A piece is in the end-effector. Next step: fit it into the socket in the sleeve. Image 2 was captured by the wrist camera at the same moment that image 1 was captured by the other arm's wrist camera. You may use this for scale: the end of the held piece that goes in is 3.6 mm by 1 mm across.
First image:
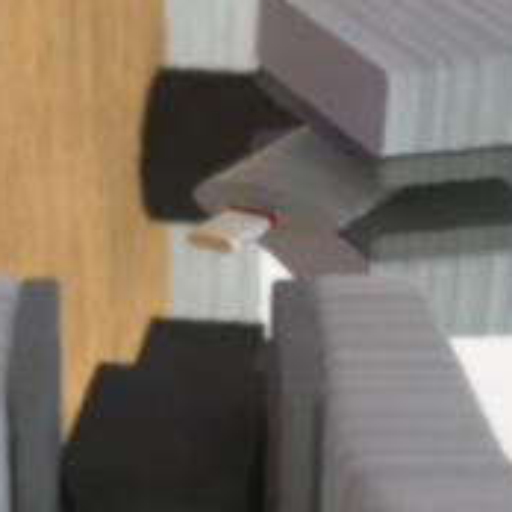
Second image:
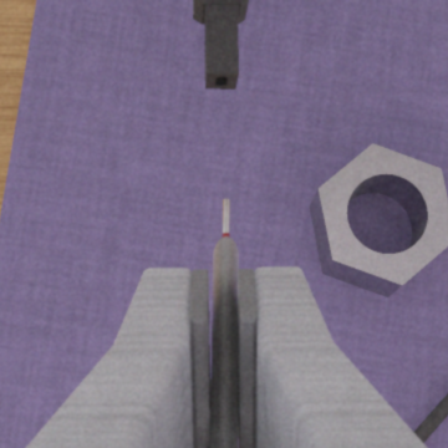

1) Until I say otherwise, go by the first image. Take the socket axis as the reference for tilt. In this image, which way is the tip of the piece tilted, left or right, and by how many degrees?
Left, 21 degrees
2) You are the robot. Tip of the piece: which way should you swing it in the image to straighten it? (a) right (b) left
a
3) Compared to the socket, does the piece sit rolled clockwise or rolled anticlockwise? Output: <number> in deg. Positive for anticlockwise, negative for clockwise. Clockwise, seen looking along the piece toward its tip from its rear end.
2
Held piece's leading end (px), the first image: [208, 242]
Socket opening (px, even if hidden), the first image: [208, 351]
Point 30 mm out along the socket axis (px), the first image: [261, 177]
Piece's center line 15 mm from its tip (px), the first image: [312, 180]
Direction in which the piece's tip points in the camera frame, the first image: [-0.49, 0.37, -0.79]
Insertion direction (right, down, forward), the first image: [-0.14, 0.45, -0.88]
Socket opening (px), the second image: [221, 81]
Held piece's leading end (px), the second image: [226, 205]
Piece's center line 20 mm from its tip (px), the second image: [224, 343]
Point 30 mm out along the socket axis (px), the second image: [224, 310]
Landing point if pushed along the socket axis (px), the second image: [224, 86]
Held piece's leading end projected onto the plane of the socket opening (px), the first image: [175, 341]
